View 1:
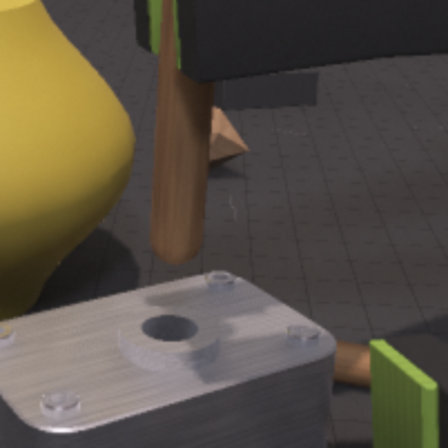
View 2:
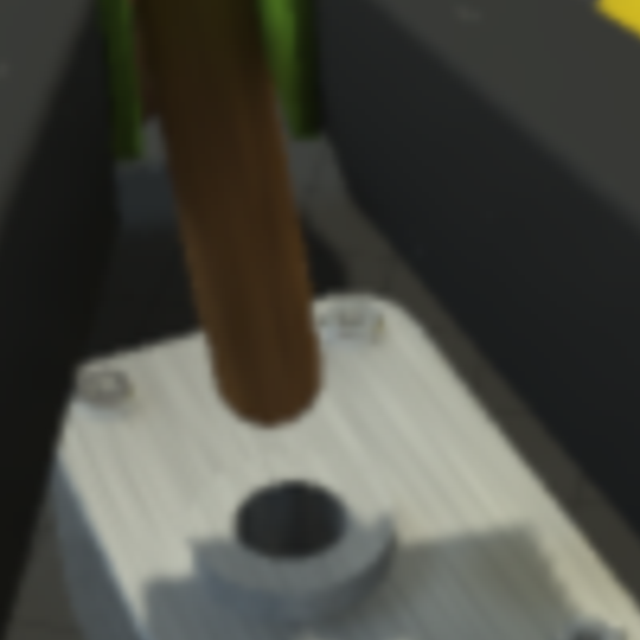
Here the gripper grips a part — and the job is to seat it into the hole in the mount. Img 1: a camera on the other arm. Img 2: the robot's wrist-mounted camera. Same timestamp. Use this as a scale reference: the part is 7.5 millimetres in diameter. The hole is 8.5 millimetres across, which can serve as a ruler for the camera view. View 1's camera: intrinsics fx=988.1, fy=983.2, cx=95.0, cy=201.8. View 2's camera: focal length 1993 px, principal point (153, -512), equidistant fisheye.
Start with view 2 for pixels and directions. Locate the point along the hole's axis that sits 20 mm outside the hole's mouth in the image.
(279, 314)
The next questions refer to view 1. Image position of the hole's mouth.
(169, 328)
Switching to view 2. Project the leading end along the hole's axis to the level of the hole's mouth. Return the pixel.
(283, 522)
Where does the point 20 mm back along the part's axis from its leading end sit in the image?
(232, 188)
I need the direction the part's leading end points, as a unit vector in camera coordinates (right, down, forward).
[0.17, 0.95, 0.27]
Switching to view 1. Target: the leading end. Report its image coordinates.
(174, 260)
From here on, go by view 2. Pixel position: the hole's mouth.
(291, 519)
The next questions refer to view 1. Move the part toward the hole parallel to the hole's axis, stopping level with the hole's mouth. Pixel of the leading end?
(172, 329)
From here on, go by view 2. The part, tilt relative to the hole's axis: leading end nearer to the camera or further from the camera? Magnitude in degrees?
0°
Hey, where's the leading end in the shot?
(276, 412)
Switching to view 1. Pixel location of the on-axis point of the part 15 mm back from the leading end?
(181, 165)
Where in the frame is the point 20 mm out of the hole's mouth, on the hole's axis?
(173, 202)
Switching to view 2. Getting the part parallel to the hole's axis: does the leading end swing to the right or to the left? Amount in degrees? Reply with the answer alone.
left, 6°
